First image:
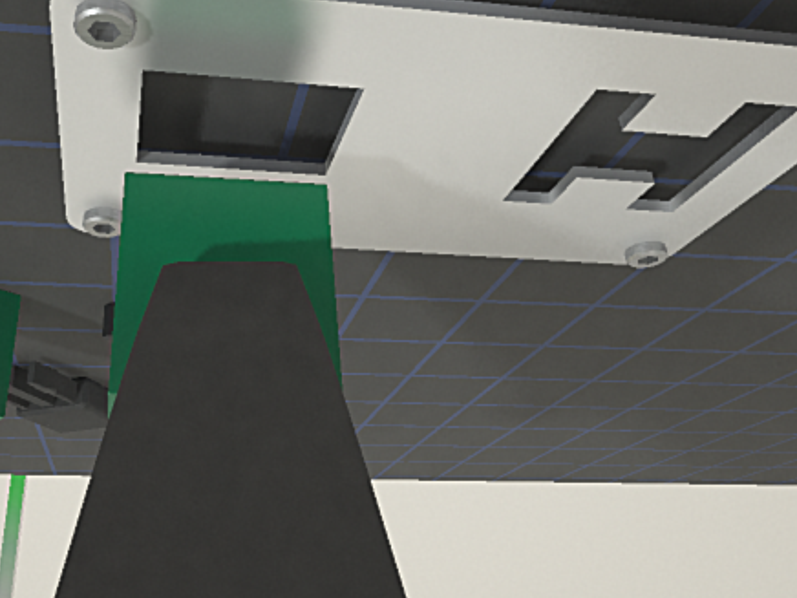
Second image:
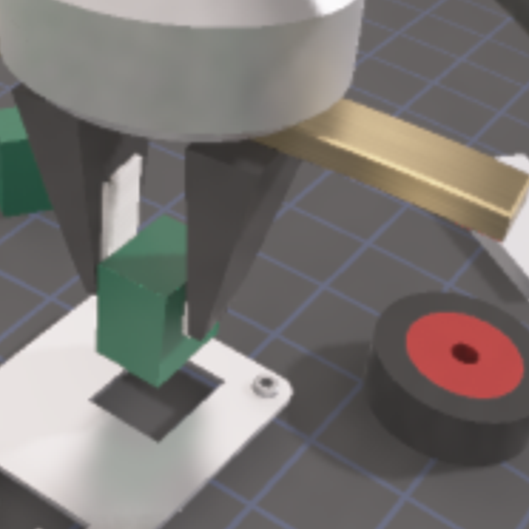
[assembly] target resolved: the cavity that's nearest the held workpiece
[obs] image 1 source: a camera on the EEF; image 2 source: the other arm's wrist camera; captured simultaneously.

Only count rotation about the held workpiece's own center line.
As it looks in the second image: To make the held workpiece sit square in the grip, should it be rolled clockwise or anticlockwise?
Anticlockwise

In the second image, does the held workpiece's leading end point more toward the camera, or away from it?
Away
